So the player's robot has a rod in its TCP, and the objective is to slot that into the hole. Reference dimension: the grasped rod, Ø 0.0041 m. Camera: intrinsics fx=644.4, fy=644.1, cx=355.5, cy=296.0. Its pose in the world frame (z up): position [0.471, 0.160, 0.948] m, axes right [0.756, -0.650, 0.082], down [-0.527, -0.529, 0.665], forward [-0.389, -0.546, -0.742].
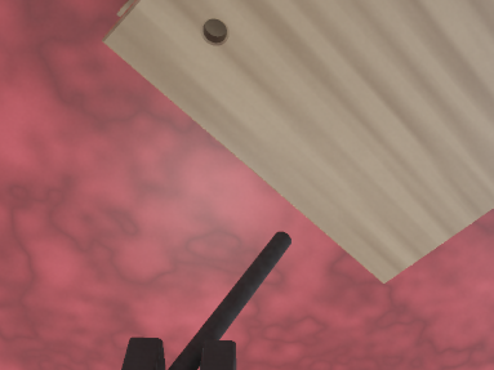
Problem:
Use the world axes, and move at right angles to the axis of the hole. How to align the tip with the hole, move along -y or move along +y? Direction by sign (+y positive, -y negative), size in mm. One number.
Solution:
38
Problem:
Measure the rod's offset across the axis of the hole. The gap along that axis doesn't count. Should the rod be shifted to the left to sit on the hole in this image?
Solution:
Yes
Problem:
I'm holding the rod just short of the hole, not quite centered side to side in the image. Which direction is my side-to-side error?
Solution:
Rightward.
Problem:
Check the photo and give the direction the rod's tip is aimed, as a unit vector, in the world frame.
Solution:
[0.31, -0.28, -0.91]
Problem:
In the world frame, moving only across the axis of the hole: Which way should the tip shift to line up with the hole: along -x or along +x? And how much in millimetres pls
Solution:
21 mm +x
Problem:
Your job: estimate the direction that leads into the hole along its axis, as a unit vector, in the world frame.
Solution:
[0.00, 0.00, -1.00]
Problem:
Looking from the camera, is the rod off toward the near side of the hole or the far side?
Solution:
Far side
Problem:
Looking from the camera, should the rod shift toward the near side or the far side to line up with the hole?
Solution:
Near side
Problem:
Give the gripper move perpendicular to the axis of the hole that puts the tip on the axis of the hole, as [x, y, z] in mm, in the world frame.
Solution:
[20.7, 38.2, 0.0]
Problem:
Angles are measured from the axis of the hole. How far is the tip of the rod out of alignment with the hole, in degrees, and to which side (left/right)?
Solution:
25 degrees, right
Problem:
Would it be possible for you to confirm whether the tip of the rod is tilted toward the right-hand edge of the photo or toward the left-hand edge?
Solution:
It is tilted toward the right-hand edge.
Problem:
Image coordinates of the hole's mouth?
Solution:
(214, 31)
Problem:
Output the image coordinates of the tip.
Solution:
(283, 239)
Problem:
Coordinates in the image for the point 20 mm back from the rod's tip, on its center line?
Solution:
(240, 295)
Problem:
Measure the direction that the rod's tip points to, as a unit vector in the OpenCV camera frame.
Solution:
[0.35, -0.62, 0.71]
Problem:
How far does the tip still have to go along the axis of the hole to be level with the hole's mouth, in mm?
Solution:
7 mm
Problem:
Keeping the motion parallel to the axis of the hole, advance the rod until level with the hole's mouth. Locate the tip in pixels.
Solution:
(283, 221)
